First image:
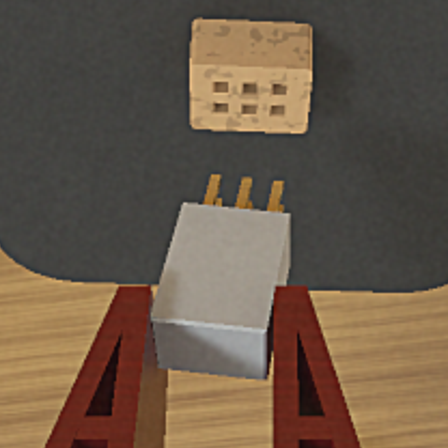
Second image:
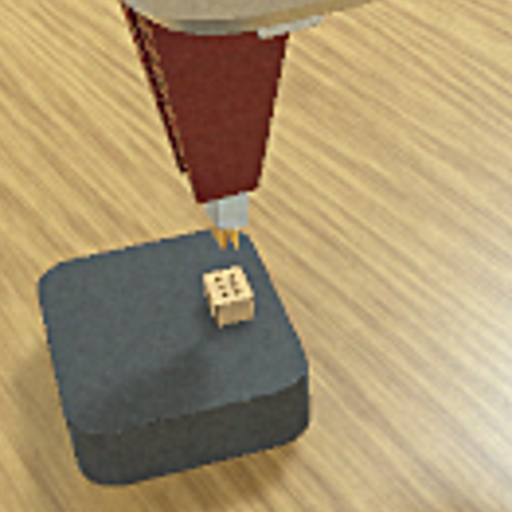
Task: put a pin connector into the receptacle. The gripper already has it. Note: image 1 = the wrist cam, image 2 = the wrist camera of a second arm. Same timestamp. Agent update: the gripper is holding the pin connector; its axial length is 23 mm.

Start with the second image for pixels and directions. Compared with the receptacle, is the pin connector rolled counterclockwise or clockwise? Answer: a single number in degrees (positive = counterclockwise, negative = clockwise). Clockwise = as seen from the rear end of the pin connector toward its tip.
3
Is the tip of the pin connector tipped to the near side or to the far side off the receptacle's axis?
near side
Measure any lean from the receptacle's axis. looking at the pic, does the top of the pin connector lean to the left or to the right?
right
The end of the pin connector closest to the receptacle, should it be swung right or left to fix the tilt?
It should be swung right.
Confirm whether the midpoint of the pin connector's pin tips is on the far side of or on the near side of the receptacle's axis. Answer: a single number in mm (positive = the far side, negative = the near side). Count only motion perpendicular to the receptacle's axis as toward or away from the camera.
0.2
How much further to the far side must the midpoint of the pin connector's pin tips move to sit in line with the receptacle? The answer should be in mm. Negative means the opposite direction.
-0.2
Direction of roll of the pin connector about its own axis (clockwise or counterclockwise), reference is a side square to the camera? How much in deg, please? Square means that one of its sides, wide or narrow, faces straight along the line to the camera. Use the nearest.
Can't tell exactly from this view: somewhere between 6° clockwise and 45° counterclockwise. I'd look again from closer, or from another side.
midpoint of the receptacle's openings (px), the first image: (250, 100)
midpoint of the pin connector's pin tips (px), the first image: (247, 193)
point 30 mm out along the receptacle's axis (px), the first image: (244, 309)
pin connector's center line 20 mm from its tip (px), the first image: (215, 326)
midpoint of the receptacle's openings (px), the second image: (227, 285)
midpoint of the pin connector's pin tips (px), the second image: (225, 241)
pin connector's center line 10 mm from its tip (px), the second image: (226, 207)
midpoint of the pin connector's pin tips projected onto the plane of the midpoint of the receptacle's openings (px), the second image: (230, 285)
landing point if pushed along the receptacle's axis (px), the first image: (250, 95)
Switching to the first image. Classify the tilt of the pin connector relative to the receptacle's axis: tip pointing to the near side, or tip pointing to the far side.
far side
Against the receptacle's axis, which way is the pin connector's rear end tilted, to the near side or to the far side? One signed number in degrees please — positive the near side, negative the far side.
8
